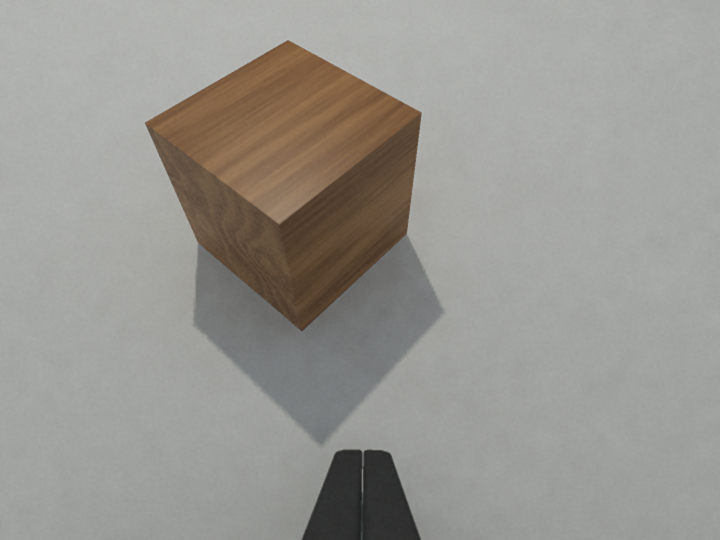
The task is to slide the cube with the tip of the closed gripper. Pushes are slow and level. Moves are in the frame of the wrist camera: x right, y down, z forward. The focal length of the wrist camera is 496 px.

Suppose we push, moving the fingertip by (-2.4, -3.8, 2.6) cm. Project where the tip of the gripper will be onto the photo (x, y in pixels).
(269, 275)

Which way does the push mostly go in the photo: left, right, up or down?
up

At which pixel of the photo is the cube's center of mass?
(295, 186)

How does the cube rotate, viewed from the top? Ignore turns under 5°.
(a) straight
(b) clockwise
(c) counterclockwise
b
